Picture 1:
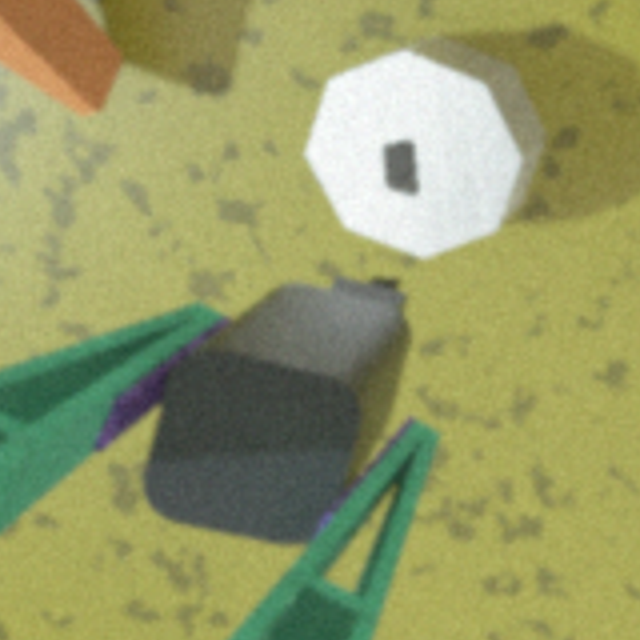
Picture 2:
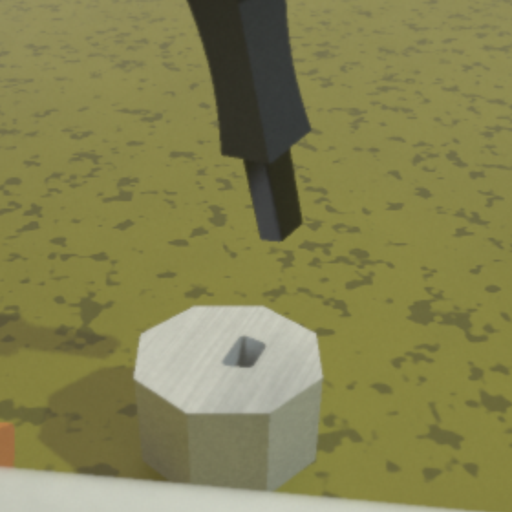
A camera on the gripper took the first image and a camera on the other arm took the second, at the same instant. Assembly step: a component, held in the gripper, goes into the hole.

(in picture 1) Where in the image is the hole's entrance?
x=400, y=167
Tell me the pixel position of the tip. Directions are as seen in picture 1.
x=380, y=300
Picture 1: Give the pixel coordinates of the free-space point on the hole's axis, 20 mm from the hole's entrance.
x=352, y=202
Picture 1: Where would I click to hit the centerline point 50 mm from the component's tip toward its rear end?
x=304, y=389
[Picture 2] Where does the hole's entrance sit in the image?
x=245, y=352
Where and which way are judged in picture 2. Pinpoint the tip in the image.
x=283, y=230
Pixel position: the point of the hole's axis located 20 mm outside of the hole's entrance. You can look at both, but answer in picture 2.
x=246, y=235
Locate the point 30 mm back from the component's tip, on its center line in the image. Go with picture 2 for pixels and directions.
x=245, y=34
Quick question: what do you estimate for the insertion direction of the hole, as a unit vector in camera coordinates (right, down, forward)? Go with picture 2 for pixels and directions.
[0.00, 0.76, 0.65]
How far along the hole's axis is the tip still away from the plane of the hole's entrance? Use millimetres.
13.4 mm
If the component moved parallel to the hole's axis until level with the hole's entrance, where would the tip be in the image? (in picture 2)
x=280, y=302
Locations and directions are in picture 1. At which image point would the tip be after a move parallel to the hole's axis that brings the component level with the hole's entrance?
x=410, y=271
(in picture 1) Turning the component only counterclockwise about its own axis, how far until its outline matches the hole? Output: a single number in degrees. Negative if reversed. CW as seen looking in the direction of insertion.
17.7
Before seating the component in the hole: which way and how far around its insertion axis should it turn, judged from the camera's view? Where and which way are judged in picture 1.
counterclockwise 17.7°
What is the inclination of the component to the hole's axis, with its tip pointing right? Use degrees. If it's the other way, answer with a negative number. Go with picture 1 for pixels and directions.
-10.2
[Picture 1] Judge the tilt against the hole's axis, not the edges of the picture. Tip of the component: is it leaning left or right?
Left.
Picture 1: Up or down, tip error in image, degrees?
Down 7.3°
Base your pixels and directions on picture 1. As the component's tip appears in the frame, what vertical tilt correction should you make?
Tip tilted up
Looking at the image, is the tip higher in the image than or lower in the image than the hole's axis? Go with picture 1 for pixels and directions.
lower
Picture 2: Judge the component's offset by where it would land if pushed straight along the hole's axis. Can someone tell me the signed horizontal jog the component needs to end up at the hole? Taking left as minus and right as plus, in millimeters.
-5.5 mm
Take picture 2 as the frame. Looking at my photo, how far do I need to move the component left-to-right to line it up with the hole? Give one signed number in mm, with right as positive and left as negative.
-5.5 mm
